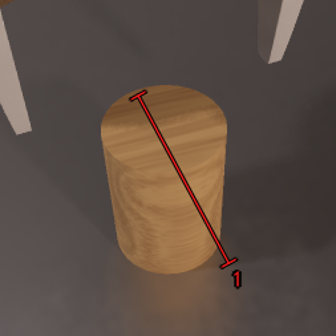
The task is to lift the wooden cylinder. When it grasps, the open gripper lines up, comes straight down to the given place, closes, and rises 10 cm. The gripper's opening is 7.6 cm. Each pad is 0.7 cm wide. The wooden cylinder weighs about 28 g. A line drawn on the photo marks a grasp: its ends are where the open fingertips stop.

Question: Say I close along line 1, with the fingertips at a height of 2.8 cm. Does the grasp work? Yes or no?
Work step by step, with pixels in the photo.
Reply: Open fingertips: (138, 95) and (228, 263)
Way in: clear.
The fingers overlap it by 1.9 cm from their tips.
Width at the pads: 3.5 cm
Once gripped, the pads press on it head-on.
Weight: about 28 g
Center of mass: (166, 184), 0.4 cm horizontally from the middle of where it's gripped
The pads can hold that.
Answer: Yes
